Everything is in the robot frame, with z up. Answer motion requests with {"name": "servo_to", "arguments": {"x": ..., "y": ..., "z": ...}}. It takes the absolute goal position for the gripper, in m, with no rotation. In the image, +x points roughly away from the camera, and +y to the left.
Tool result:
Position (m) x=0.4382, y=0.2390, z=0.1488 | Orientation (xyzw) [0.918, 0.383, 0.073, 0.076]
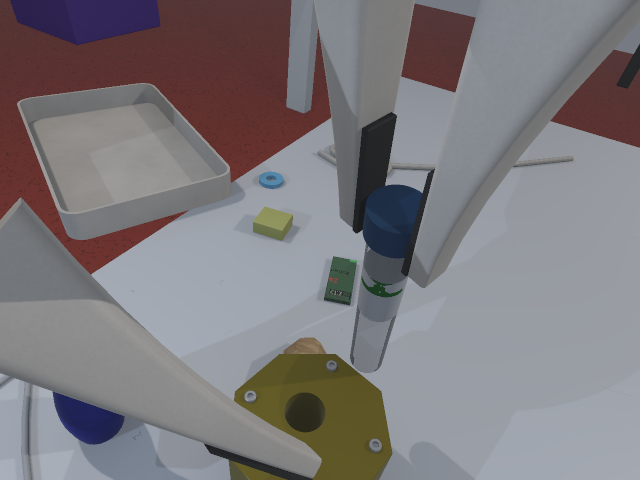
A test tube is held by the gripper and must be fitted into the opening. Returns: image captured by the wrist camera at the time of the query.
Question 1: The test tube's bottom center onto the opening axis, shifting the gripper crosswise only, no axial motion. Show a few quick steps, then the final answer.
Now at x=0.4382, y=0.2390, z=0.1488
Move by x=-0.0305, y=0.0272, z=0.0000
x: 0.4382 - 0.0305 = 0.4077
y: 0.2390 + 0.0272 = 0.2662
z: 0.1488 + 0.0000 = 0.1488
Answer: {"name": "servo_to", "arguments": {"x": 0.4077, "y": 0.2662, "z": 0.1488}}
